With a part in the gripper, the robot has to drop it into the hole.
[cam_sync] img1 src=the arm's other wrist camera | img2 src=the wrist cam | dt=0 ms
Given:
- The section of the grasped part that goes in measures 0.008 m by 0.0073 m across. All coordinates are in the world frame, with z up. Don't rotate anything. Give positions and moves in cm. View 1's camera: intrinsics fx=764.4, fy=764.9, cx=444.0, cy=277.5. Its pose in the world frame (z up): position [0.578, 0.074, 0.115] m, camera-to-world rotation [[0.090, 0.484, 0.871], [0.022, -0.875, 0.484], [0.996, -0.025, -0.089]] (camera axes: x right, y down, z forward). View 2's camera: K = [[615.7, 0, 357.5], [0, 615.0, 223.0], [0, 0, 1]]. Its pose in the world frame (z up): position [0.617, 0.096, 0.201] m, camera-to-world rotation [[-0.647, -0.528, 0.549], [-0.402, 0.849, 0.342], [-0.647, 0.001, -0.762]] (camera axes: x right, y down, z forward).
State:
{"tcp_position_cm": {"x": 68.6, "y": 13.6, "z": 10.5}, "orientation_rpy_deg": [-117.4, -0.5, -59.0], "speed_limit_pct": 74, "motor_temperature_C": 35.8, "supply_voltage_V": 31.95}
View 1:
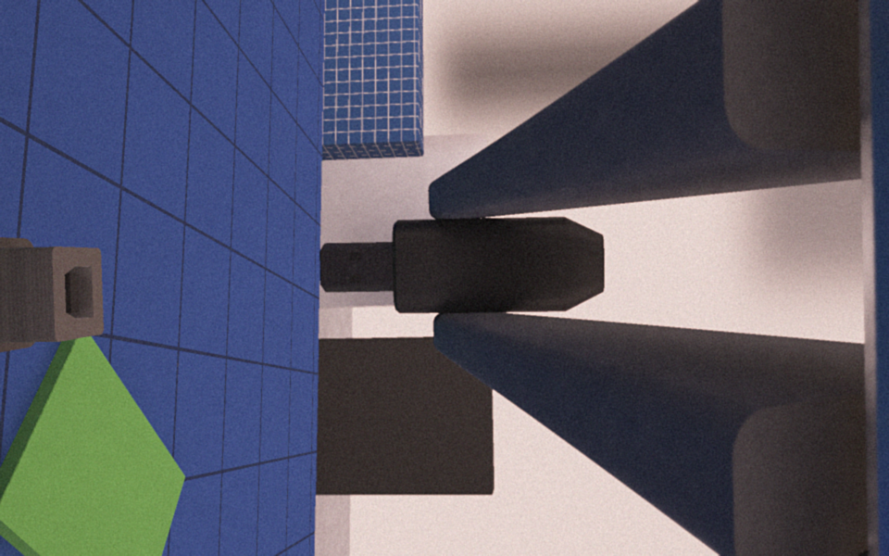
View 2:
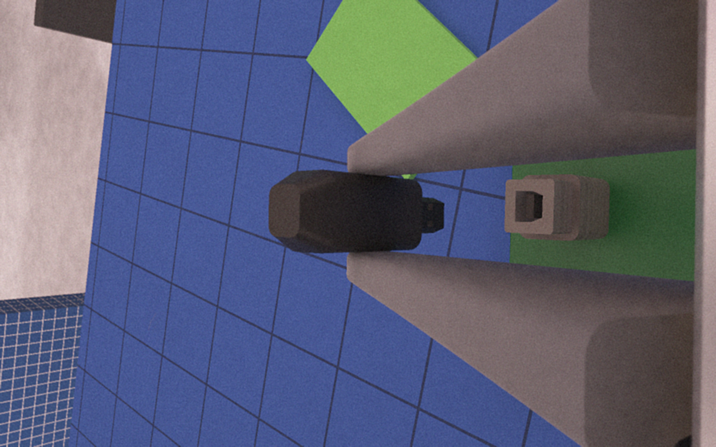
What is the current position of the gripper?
{"x": 68.6, "y": 13.6, "z": 10.5}

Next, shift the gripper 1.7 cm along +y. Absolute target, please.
{"x": 68.6, "y": 15.3, "z": 10.5}

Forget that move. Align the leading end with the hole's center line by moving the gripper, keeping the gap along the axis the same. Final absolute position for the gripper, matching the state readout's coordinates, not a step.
{"x": 68.3, "y": 13.1, "z": 10.5}
